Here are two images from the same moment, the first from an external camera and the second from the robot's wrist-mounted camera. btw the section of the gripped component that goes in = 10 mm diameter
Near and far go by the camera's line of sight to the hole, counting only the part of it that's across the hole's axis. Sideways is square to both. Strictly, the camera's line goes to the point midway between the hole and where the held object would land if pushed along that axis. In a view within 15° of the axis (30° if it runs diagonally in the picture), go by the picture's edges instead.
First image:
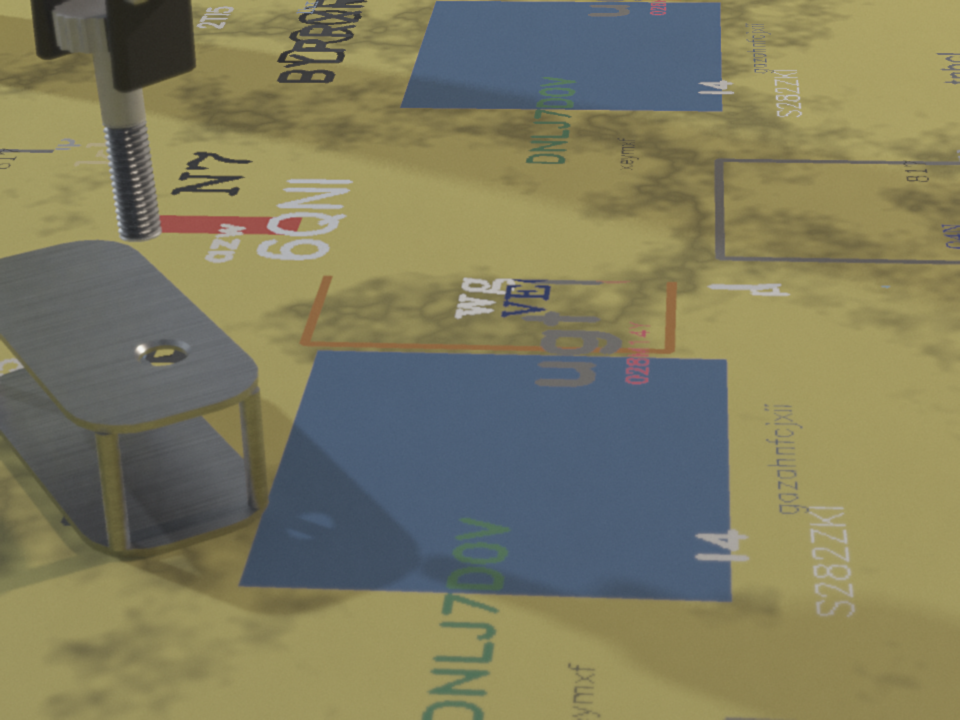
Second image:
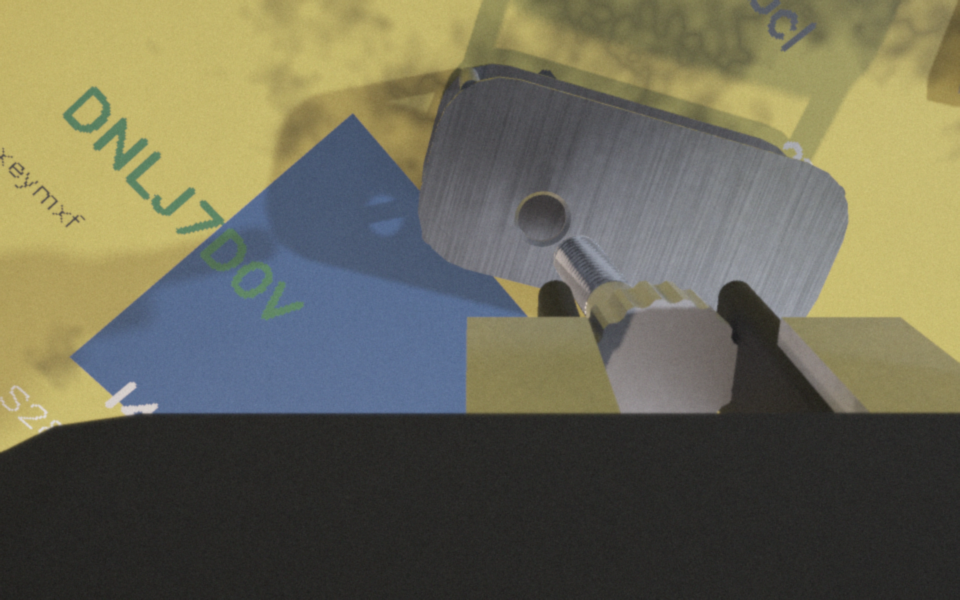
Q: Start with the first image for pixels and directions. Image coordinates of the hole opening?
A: [162, 352]

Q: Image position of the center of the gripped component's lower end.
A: [140, 235]

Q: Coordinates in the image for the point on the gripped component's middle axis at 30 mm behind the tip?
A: [122, 109]

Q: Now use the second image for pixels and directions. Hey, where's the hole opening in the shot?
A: [542, 219]

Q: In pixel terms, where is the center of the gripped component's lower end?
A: [576, 257]

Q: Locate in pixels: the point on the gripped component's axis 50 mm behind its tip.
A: [653, 363]

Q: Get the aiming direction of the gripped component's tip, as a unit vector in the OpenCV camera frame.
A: [-0.13, -0.37, 0.92]

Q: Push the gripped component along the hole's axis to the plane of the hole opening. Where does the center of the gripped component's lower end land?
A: [559, 219]

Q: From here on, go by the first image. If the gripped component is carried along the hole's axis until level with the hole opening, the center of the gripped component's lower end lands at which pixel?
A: [152, 347]

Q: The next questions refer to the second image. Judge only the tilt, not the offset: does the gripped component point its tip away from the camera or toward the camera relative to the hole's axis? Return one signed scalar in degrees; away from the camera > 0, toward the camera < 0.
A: -3

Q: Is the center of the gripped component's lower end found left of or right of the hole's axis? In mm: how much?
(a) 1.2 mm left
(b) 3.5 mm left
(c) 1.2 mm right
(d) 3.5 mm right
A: d

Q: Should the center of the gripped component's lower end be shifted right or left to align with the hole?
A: Left

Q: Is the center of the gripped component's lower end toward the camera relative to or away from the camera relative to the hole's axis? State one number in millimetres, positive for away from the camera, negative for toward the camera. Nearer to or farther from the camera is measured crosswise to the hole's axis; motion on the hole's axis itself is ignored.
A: 1.7

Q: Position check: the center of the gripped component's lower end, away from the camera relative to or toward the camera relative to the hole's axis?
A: Away

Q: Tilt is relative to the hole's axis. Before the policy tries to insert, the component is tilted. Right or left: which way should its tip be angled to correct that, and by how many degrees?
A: Right, 4 degrees

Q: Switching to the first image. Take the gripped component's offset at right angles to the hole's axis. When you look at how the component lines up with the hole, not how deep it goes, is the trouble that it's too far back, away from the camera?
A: Yes

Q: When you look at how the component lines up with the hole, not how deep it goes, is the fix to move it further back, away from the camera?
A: No

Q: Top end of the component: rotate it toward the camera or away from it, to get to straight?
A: Toward

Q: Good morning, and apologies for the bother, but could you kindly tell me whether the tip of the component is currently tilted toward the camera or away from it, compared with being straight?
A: Toward
